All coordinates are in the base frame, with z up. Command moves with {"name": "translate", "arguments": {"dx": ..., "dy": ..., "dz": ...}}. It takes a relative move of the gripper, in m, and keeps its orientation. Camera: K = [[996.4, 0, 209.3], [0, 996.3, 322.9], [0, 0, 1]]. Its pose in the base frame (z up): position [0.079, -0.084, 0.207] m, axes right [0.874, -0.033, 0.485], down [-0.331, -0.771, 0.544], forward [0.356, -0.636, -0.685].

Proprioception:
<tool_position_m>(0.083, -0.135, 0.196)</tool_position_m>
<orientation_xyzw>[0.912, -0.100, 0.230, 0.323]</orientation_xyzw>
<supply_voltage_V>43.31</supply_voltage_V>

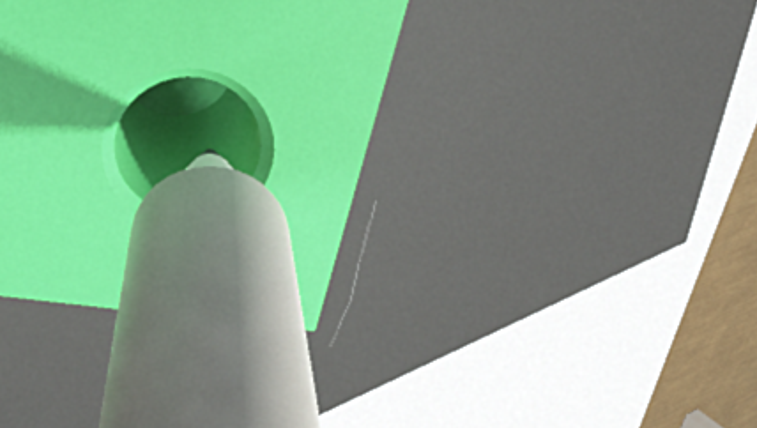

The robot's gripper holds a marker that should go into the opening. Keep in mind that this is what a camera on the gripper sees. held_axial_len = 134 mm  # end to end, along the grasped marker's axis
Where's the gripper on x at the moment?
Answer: 0.083 m
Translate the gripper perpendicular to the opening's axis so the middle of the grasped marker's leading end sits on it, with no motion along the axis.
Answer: {"name": "translate", "arguments": {"dx": -0.002, "dy": -0.003, "dz": -0.001}}
